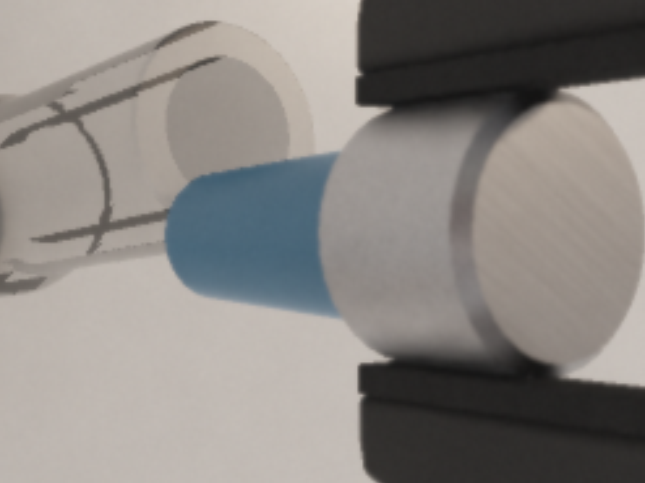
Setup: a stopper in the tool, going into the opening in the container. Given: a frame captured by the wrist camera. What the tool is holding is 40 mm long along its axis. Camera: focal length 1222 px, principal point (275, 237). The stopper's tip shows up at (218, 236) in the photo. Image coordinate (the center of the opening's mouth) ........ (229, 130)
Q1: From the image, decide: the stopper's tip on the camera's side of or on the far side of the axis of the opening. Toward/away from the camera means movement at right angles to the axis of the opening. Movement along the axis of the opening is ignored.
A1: Camera's side
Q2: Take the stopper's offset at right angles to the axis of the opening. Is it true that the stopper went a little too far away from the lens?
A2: No
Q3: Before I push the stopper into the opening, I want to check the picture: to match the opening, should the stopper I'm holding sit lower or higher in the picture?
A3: higher
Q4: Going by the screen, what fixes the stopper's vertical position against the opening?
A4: Bring it higher
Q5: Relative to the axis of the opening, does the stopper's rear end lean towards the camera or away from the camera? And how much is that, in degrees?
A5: 1° towards
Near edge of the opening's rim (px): (168, 142)
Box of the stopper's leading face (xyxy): [165, 173, 268, 298]
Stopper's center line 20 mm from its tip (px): (363, 234)
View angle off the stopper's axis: 34°
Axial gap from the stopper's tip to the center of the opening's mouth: 2.4 mm
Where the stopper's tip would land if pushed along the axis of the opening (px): (203, 238)
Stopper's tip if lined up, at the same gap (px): (244, 126)
